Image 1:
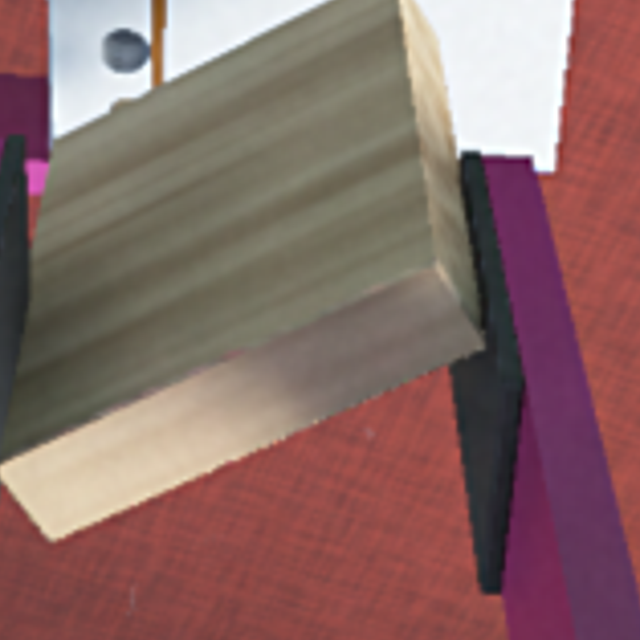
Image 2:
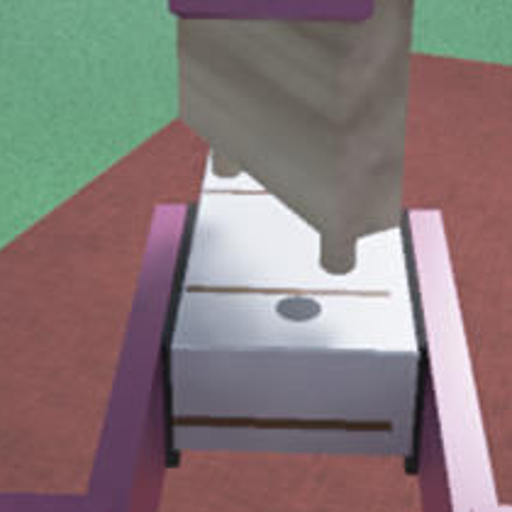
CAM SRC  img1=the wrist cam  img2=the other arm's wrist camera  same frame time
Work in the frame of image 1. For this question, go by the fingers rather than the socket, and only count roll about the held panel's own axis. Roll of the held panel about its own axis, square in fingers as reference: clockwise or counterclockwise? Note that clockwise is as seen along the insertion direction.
counterclockwise

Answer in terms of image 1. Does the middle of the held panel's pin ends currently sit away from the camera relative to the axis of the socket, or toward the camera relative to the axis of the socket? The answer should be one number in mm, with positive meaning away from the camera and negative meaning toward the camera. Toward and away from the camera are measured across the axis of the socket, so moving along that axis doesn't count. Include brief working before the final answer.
Image 1: tip at [243, 54], socket at [256, 55]
Image 2: tip at [277, 217], socket at [299, 248]
Let g be the gap along the axis, d the offset away from image 1's camera, and s the offset to the right in image 1
s ≈ -1.4 mm
In image 1 it looks -0.1 mm out along the axis: 0.47 g + 0.88 d + 0.01 s = -0.1
In image 2 it looks 4.1 mm out along the axis: 0.86 g + 0.51 s = 4.1
Solving: g = 5.6 mm, d = -3.1 mm
Final answer: -3.1

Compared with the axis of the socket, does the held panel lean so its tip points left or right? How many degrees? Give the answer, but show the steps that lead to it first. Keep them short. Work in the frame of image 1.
Tip at [243, 54]
50 mm back along its center line: [236, 320]
If it were straight, that would be at [236, 320]
The difference has a component of 0.0 px left
At about 11.25 px/mm, that's 0.0 / 11.25 = 0.0 mm
Its back end leans asin(0.0 / 50) = 0° that way
Final answer: 0°

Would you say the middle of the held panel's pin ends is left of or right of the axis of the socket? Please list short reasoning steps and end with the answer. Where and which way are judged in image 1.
Tip at [243, 54], socket at [256, 55]
Gap along the axis ≈ 5.7 mm
Pushed straight in, it lands at [244, 31]
Its miss has a component of 12.2 px left
Scale that way ≈ 8.62 px/mm
Offset = 12.2 / 8.62 = 1.4 mm
Final answer: left

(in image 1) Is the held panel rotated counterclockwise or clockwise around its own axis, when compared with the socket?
counterclockwise
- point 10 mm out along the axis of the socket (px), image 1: [255, 97]
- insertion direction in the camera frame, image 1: [0.04, -0.44, 0.90]
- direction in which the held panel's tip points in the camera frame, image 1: [0.04, -0.44, 0.90]
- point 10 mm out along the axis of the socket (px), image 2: [301, 185]
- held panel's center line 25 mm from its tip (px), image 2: [280, 49]
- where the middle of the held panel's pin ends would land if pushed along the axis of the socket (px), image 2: [277, 252]
